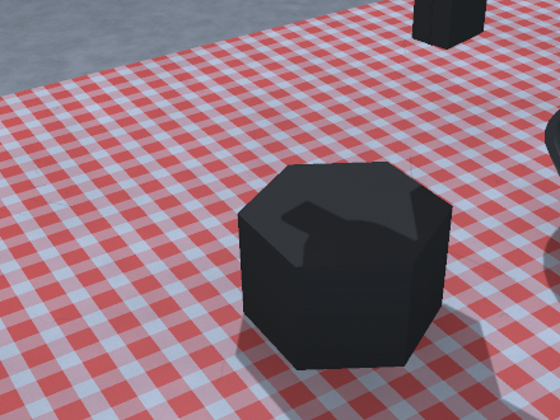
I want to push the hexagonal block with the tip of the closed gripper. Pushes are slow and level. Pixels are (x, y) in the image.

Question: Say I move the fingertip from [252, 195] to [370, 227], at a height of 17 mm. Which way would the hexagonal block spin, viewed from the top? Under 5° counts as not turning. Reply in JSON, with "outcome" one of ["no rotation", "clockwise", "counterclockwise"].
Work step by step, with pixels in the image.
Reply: In the image, it goes mostly right.
The center of mass is at [344, 261]. Projected to the push's height, it's at [343, 271].
The push's line passes above the center of mass.
Pushing right, above the center of mass, turns it clockwise.
Answer: {"outcome": "clockwise"}
